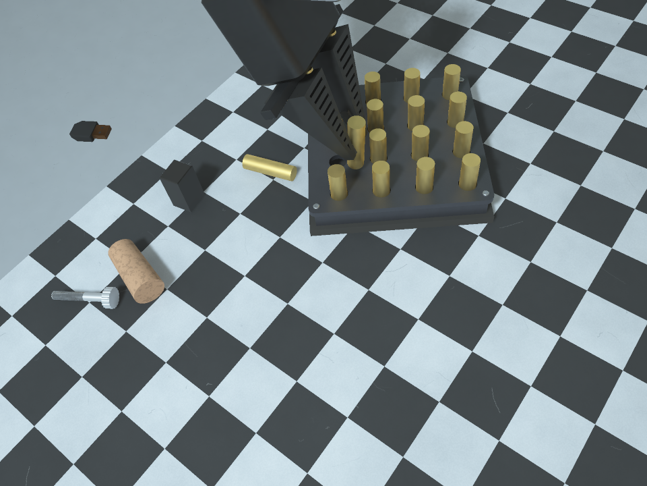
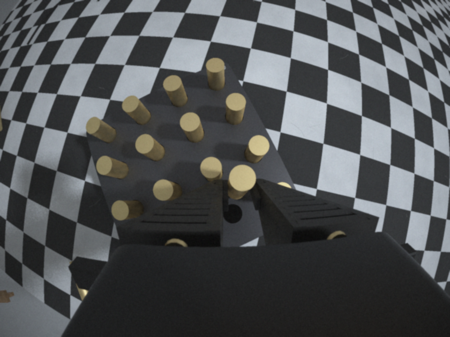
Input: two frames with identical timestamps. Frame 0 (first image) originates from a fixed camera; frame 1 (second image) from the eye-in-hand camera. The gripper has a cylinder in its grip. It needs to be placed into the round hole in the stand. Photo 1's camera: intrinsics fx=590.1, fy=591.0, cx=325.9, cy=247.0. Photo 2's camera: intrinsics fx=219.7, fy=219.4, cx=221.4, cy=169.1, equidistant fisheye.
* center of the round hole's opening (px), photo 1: [337, 161]
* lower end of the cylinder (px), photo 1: [355, 162]
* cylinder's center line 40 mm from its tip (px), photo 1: [356, 122]
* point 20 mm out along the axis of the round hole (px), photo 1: [335, 141]
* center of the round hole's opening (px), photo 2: [232, 213]
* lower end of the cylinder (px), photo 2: [235, 190]
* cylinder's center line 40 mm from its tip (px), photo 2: [242, 178]
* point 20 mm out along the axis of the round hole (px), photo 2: [233, 216]
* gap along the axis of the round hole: 6 mm
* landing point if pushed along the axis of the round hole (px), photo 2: [235, 190]
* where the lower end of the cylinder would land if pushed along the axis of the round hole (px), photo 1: [356, 168]
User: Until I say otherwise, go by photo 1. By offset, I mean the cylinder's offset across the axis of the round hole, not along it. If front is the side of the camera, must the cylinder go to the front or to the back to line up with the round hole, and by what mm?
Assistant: To the back, 8 mm.
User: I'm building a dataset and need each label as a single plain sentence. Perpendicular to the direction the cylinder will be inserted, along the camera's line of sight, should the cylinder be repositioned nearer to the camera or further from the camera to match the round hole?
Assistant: It should be repositioned further from the camera.
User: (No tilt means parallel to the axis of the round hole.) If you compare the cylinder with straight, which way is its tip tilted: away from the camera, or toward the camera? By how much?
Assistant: Away from the camera, 3 degrees
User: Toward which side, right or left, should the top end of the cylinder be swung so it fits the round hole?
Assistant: left
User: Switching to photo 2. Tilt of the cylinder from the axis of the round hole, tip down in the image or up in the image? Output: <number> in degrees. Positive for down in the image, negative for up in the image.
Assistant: 5
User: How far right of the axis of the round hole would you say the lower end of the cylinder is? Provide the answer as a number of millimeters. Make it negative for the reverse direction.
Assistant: 2
